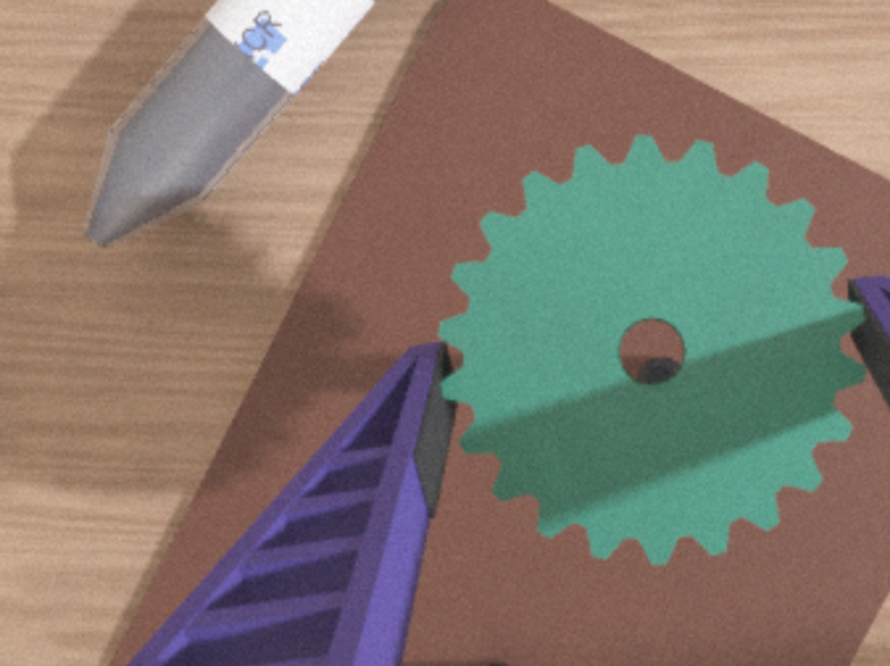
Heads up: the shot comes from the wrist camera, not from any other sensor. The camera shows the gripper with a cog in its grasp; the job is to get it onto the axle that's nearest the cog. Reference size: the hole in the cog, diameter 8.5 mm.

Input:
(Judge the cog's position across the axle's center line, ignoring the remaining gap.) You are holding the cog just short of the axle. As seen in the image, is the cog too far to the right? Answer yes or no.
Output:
No
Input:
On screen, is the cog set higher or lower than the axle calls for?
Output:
higher
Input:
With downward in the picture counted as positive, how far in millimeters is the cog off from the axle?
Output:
-4.1 mm
